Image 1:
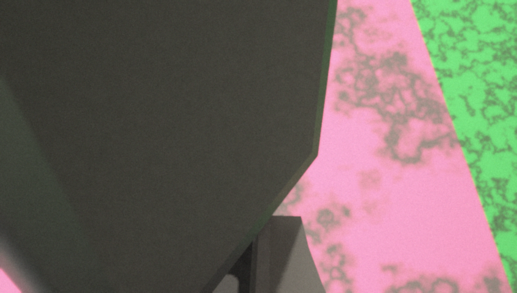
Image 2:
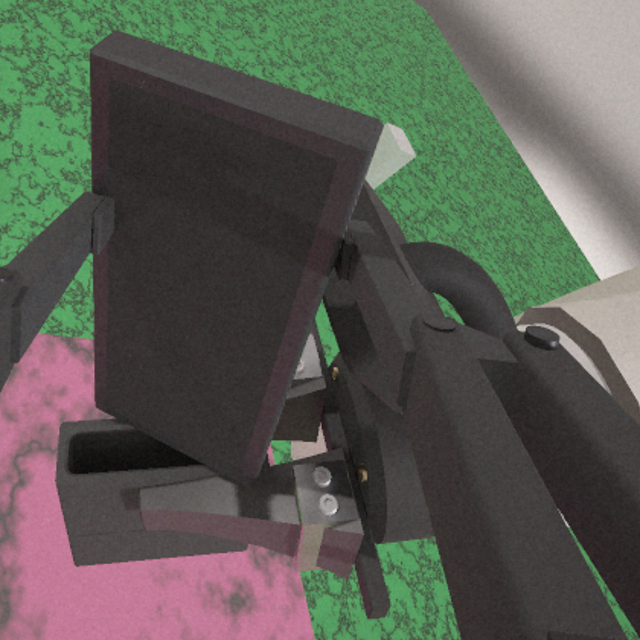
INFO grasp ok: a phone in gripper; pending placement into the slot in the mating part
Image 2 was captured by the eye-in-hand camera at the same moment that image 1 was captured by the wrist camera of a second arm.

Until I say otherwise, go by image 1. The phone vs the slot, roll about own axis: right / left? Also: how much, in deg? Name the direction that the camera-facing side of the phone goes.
left, 30°
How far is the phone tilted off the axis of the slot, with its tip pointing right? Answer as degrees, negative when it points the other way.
+1
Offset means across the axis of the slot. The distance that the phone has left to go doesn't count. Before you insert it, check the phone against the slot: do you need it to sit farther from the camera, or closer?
Farther
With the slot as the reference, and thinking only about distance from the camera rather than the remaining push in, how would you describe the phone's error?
Closer to the camera than the target
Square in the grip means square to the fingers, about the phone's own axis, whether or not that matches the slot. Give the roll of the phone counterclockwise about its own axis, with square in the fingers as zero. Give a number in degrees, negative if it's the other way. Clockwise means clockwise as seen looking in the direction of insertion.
-20
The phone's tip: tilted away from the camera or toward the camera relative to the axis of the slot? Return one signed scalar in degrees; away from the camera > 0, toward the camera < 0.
+3
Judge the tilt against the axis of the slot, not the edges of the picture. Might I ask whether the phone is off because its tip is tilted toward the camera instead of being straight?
No
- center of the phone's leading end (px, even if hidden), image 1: [227, 233]
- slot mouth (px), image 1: [219, 223]
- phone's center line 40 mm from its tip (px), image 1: [205, 28]
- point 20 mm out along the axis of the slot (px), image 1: [211, 144]
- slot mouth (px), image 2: [163, 445]
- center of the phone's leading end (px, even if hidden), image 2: [177, 433]
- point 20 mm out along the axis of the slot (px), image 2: [164, 414]
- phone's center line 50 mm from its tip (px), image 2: [190, 348]
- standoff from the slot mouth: 3 mm
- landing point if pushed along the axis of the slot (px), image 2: [177, 437]
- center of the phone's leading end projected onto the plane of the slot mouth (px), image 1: [228, 242]
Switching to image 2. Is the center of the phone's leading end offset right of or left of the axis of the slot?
right
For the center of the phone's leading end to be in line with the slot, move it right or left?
left
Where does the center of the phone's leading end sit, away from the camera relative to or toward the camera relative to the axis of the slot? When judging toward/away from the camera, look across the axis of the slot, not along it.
away
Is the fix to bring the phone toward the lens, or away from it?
Toward the lens, 3 mm.
